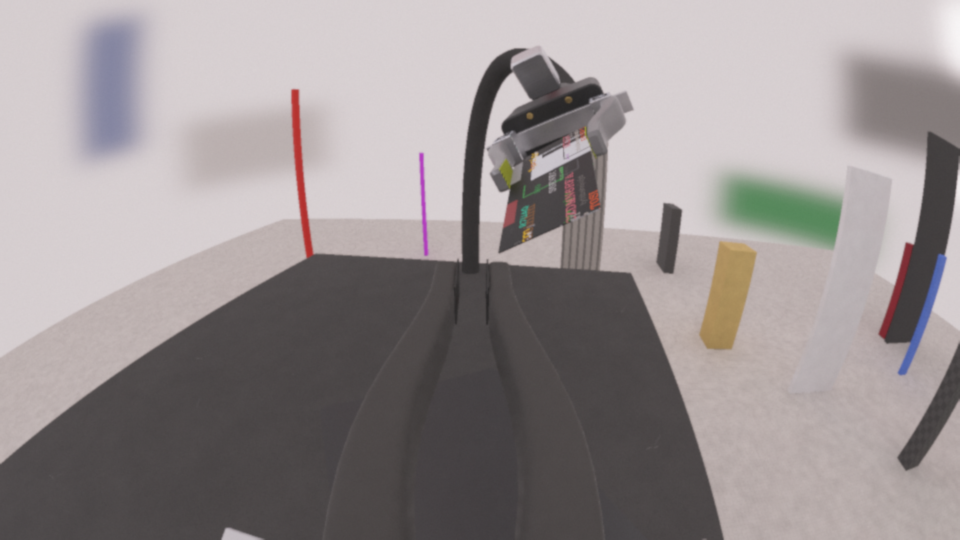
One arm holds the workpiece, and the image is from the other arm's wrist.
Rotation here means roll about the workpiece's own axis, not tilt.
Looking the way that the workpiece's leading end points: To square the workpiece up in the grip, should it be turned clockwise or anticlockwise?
Anticlockwise
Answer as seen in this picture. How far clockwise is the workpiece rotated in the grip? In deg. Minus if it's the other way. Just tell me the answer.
-7
